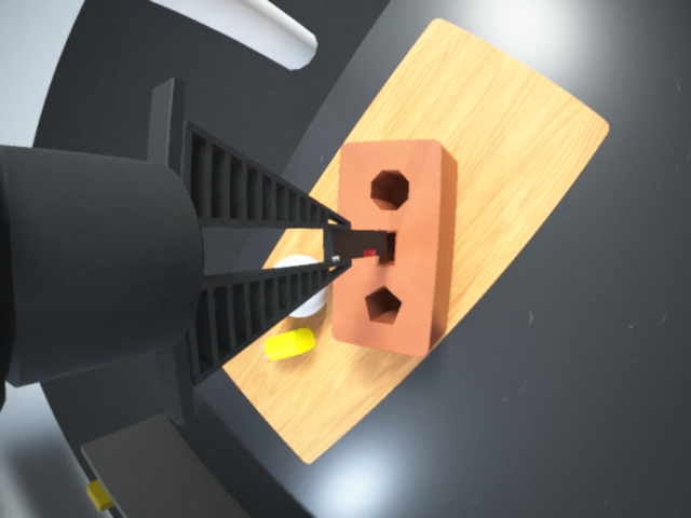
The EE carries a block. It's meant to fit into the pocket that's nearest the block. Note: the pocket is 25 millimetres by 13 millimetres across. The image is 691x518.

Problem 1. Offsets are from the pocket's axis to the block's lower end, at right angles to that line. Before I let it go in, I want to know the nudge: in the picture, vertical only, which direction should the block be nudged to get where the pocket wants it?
Down

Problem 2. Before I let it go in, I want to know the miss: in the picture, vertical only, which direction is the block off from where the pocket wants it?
Up

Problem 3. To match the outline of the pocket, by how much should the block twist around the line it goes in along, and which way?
Clockwise, 4°.
